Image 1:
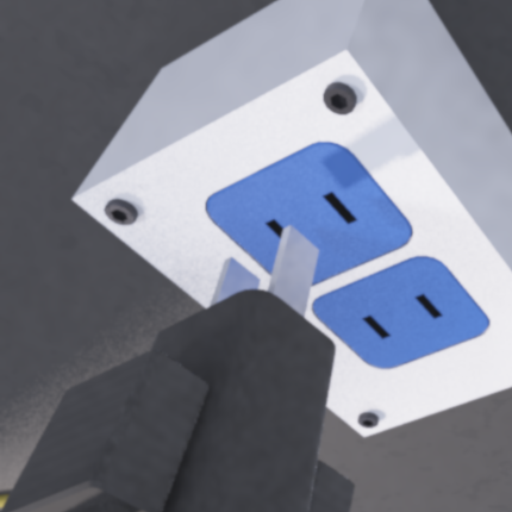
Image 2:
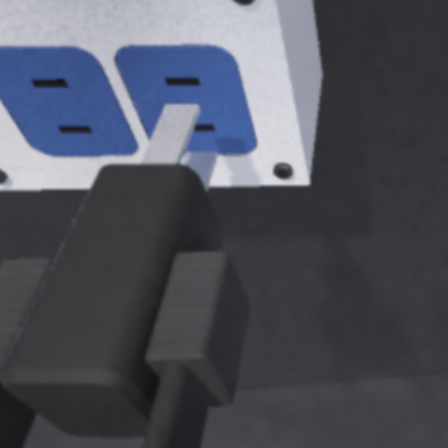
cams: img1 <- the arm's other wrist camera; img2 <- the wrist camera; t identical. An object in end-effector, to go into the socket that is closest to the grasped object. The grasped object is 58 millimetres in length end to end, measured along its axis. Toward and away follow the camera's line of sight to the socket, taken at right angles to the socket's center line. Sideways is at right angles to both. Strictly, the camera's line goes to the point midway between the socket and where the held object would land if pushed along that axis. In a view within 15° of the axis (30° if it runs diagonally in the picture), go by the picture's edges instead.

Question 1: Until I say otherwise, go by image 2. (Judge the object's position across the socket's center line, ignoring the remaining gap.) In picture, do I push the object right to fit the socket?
No

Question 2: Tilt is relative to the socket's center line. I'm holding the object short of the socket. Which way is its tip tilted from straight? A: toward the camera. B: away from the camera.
A

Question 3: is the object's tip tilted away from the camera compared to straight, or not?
no

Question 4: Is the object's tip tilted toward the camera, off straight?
Yes.

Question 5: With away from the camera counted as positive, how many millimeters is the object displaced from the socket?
-3.7 mm

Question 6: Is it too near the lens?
Yes

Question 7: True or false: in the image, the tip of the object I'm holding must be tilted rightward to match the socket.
False

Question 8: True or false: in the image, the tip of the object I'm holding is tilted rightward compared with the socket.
True

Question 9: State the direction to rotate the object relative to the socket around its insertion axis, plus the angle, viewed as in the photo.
clockwise, 2°
